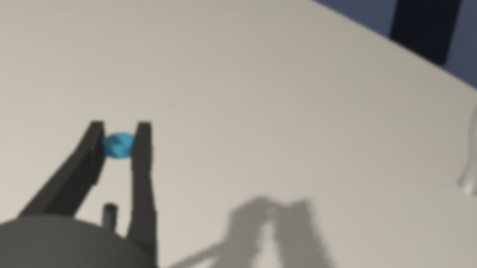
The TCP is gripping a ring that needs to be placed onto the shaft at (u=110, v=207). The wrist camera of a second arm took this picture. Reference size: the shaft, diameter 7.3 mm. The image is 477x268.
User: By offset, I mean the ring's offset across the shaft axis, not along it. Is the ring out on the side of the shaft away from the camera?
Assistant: Yes
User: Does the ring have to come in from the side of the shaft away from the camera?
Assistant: Yes
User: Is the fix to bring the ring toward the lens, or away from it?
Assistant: Toward the lens, 12 mm.
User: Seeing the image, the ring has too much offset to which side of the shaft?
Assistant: The right
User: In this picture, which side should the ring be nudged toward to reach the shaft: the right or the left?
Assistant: It should be nudged toward the left.
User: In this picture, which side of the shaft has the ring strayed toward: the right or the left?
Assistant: It has strayed toward the right.
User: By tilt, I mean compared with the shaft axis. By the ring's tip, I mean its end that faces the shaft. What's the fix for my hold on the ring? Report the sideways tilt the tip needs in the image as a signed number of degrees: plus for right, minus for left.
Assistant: -8°
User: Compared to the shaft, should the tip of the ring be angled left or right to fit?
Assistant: Left.
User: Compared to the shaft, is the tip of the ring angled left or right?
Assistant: Right.
